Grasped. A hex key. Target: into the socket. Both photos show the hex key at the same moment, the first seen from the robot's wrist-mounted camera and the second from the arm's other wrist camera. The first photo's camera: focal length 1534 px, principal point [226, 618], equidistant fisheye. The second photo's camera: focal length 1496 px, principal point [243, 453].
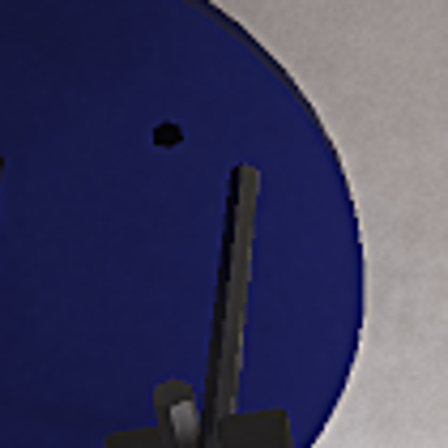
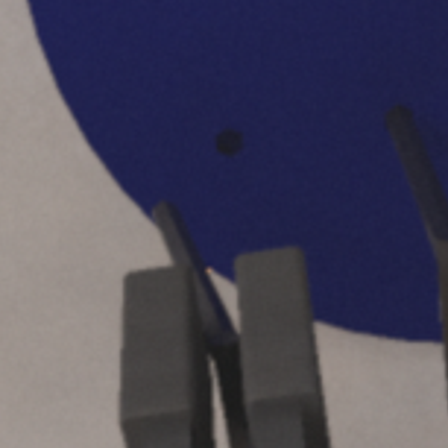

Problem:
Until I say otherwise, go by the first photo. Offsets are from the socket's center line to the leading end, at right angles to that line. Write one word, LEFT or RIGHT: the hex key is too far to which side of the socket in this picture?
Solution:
RIGHT
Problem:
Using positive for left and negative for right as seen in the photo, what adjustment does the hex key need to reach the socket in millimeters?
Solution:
+10.7 mm
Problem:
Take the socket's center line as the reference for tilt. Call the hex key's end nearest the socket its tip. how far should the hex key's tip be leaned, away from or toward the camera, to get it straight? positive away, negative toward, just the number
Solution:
+4°
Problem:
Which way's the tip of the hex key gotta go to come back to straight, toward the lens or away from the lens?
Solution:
Away
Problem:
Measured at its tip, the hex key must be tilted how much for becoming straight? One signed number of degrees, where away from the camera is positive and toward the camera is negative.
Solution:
+4°
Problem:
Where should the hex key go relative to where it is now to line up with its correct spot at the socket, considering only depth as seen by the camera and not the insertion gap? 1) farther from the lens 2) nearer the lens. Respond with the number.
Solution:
1
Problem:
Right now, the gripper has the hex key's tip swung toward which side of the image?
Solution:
Right
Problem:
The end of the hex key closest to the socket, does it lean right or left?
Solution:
It leans right.
